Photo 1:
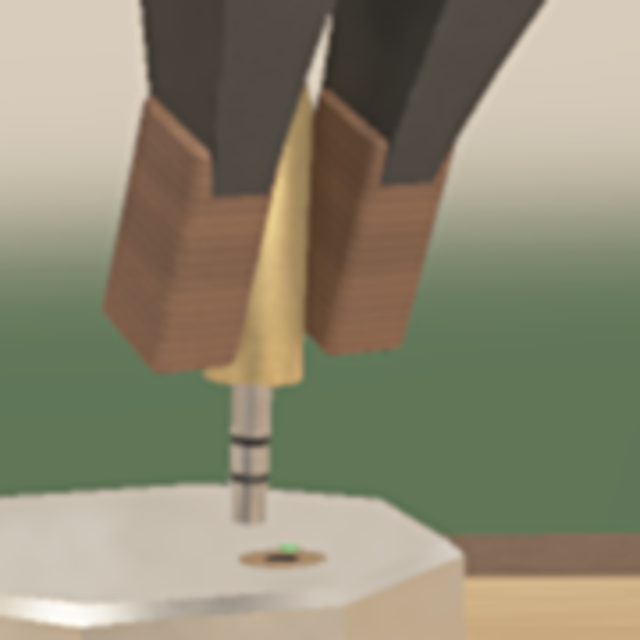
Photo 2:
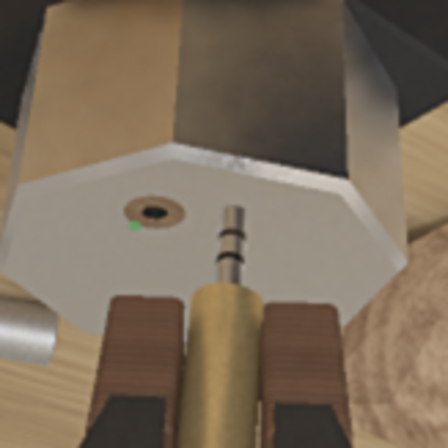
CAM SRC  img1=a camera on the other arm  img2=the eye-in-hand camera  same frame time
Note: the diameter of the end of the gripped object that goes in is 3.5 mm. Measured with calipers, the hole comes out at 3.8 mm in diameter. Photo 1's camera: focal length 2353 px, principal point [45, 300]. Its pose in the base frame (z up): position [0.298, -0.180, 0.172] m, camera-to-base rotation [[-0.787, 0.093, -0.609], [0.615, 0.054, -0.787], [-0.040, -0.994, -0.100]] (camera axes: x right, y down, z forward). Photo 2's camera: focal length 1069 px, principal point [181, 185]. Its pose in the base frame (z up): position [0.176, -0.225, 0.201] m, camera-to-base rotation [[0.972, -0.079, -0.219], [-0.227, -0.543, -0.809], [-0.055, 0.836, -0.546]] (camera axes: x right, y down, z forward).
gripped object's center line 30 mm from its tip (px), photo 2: [217, 424]
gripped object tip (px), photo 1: [247, 524]
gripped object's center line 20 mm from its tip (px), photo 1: [255, 312]
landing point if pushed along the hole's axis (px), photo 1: [249, 596]
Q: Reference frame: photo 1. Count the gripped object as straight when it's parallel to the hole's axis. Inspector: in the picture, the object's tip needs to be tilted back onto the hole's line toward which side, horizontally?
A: Right
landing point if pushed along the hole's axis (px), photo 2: [235, 166]
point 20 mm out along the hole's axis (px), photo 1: [276, 360]
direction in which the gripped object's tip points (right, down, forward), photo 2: [0.09, -0.79, 0.60]
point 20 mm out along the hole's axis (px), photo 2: [144, 340]
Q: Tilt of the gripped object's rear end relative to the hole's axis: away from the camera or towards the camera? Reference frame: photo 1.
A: towards
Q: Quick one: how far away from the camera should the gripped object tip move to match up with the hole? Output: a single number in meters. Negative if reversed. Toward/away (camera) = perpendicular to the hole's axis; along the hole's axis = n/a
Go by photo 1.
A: 0.0165
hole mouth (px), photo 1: [282, 558]
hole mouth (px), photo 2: [154, 212]
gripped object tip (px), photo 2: [234, 209]
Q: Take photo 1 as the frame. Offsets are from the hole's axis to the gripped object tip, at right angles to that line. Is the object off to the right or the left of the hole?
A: It's off to the left.
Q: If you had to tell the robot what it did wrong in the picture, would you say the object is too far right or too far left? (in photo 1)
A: I'd say it's too far left.
